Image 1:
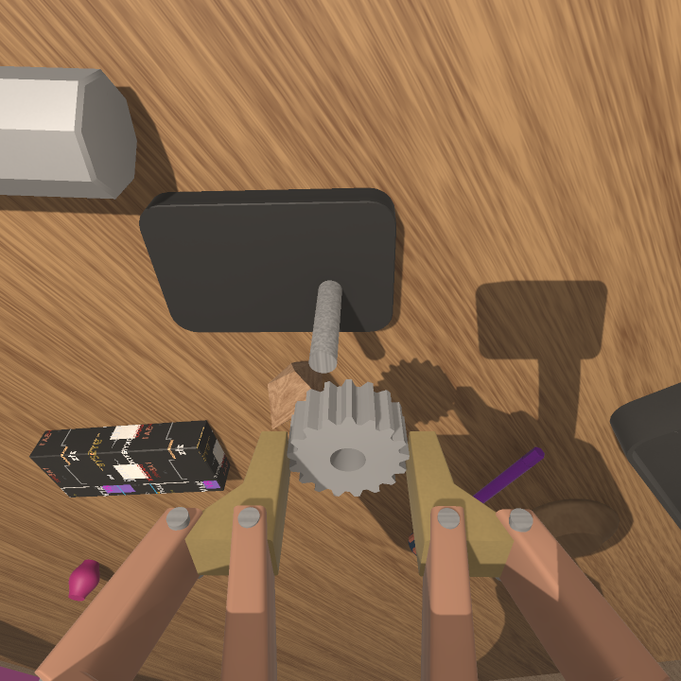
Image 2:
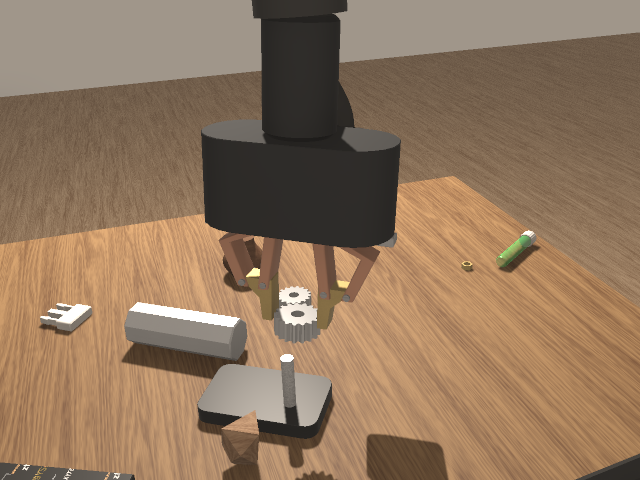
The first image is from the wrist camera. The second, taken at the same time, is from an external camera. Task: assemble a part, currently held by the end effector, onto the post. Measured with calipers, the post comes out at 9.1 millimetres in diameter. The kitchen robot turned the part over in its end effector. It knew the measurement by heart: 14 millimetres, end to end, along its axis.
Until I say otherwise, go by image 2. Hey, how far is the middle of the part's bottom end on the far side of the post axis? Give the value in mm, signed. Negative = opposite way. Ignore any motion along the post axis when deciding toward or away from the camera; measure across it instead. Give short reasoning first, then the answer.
Image 2: leading end at (297,331), post at (286,358)
Image 1: leading end at (347,421), post at (322,363)
Let g be the gap along the axis, d the offset away from image 2's camera, and s the offset to the right in image 2
s ≈ 8.4 mm
In image 2 it looks 17.3 mm out along the axis: 0.81 g + 0.59 d - 0.01 s = 17.3
In image 1 it looks 15.7 mm out along the axis: 0.71 g - 0.63 d - 0.32 s = 15.7
Solving: g = 23.5 mm, d = -2.7 mm
Final answer: -2.7
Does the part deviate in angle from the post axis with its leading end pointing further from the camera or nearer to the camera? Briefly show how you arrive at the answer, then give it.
Leading end at (297,331)
10 mm back along its center line: (297,318)
If it were straight, that would be at (296,319)
The difference has a component of 0.6 px further from the camera
At about 0.8 px/mm, that's 0.6 / 0.8 = 0.7 mm
Its rear end leans asin(0.7 / 10) = 4° that way, so its leading end points nearer to the camera
Final answer: Nearer
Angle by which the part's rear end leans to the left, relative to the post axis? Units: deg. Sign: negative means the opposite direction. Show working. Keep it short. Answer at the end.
Leading end at (297,331)
10 mm back along its center line: (297,318)
If it were straight, that would be at (296,319)
The difference has a component of 0.9 px to the right
At about 1.48 px/mm, that's 0.9 / 1.48 = 0.6 mm
Its rear end leans asin(0.6 / 10) = 3° that way, so its leading end points to the left
Final answer: -3
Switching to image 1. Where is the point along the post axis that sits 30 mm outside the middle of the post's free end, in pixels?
(315,440)
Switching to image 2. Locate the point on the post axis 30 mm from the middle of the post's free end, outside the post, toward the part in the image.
(284,322)
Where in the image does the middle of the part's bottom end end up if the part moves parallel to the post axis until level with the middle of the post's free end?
(299,359)
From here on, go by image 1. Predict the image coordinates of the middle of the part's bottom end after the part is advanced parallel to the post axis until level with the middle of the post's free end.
(350,363)
